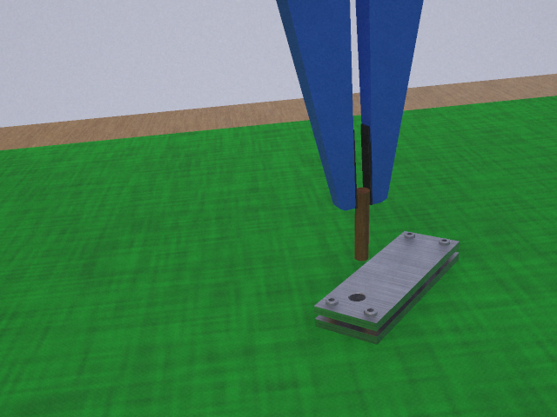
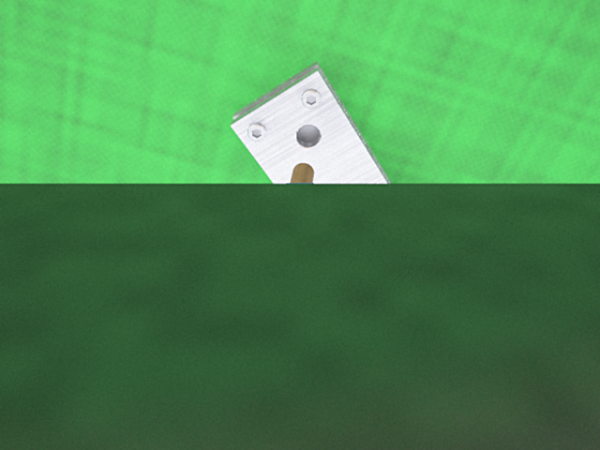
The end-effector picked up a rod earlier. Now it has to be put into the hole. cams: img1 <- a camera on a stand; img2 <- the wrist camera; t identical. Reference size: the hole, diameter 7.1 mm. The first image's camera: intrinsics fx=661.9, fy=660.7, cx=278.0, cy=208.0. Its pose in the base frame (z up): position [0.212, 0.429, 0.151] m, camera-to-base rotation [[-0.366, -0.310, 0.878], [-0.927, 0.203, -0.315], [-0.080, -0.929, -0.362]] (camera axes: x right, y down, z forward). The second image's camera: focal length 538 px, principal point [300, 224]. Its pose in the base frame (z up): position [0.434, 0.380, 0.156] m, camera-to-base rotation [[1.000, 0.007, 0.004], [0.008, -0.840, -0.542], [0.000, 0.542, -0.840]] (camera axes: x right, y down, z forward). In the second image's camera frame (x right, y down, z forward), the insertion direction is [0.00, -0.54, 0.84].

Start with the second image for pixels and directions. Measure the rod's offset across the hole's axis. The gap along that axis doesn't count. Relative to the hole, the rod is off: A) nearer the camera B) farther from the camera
B
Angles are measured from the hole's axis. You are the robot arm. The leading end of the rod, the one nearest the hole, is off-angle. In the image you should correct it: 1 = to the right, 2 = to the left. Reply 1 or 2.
2
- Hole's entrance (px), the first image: [357, 297]
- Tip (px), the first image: [361, 257]
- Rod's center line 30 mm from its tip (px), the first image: [362, 192]
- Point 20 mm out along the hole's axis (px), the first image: [355, 254]
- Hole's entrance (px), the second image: [308, 136]
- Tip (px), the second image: [303, 172]
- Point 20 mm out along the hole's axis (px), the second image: [309, 167]
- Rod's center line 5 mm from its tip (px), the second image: [301, 181]
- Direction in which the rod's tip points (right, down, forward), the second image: [0.10, -0.54, 0.84]
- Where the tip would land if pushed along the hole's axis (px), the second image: [303, 143]
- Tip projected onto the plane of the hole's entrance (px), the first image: [362, 297]
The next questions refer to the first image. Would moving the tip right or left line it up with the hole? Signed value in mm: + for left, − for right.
2.5
